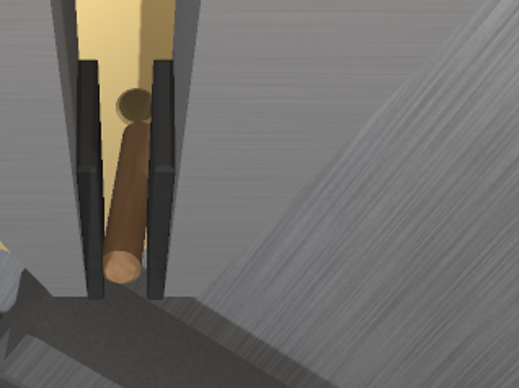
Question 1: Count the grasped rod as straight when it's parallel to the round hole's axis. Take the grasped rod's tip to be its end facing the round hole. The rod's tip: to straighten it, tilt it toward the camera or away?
Away, by 4°.
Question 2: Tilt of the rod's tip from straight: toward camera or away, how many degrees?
Toward, 4°
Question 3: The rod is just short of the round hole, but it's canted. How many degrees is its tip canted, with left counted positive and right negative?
-3°
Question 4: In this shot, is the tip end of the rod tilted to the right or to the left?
It's tilted to the right.
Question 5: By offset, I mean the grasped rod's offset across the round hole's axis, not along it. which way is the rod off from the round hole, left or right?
right
